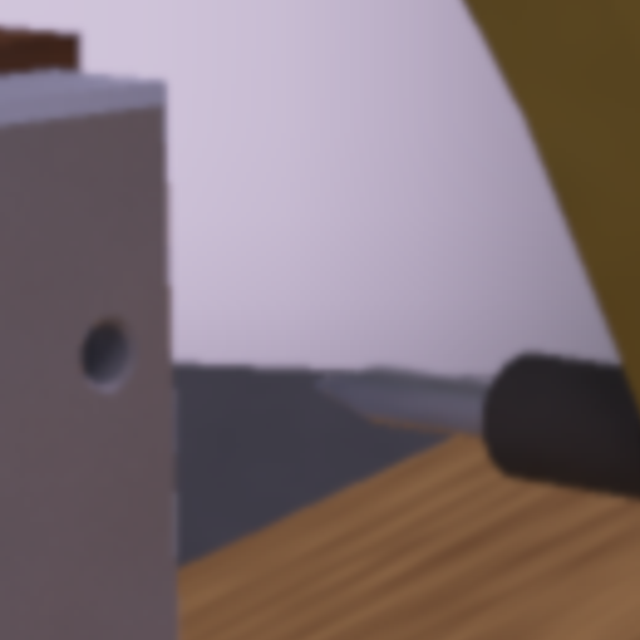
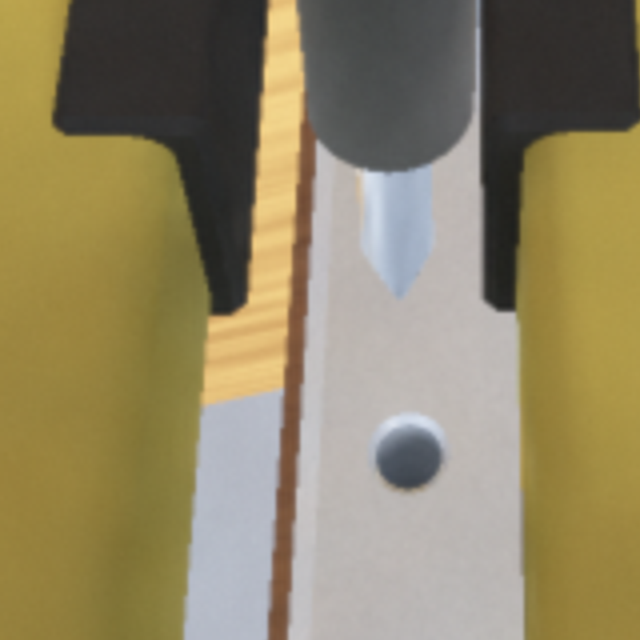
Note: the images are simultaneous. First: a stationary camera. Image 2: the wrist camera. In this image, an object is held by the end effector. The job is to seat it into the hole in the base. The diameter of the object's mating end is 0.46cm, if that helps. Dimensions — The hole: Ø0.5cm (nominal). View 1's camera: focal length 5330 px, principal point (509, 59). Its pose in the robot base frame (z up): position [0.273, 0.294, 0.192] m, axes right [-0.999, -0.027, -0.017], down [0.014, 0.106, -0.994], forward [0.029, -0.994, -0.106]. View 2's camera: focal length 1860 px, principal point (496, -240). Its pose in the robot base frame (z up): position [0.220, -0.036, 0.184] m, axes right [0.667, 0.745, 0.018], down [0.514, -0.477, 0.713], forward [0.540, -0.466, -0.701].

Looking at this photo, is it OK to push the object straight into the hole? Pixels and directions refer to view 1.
Yes. It's lined up and straight, so guide it straight in.
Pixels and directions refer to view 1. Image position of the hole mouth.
(109, 354)
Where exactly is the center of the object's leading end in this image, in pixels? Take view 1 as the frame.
(319, 383)
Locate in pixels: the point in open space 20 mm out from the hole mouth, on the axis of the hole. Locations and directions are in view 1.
(279, 380)
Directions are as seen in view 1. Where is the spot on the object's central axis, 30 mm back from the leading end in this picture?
(600, 427)
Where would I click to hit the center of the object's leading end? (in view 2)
(400, 294)
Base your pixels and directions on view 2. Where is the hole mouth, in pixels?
(408, 453)
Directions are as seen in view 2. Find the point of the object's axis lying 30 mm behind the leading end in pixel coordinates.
(387, 21)
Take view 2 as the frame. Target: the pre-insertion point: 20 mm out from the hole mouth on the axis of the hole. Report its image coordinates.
(402, 325)
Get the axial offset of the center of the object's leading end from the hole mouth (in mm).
24.5 mm
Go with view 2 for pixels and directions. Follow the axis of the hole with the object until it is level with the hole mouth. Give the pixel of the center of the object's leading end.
(408, 455)
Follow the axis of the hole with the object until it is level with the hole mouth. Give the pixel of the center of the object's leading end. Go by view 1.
(109, 352)
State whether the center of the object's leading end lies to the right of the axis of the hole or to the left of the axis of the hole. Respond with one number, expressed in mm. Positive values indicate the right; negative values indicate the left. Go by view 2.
-0.1
